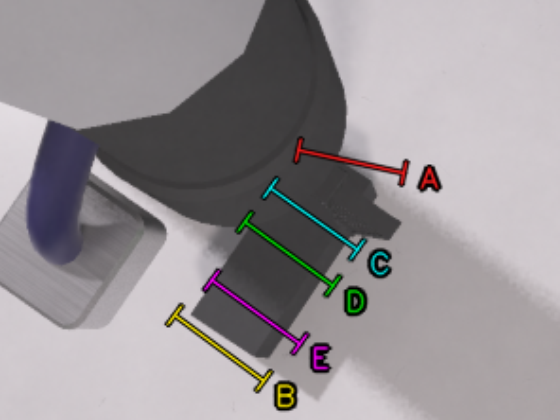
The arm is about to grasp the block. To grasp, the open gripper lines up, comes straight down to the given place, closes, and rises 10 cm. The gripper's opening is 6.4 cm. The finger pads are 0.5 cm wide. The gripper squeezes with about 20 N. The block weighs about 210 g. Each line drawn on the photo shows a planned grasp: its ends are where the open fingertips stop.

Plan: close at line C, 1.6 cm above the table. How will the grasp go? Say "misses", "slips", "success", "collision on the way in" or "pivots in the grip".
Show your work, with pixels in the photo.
Open fingertips: (270, 188) and (357, 249)
Way in: clear.
The fingers overlap it by 3.0 cm from their tips.
Width at the pads: 4.2 cm
Once gripped, the pads press on it head-on.
Weight: about 210 g
Center of mass: (288, 252), 2.5 cm horizontally from the middle of where it's gripped
The pads can hold that.
Answer: success
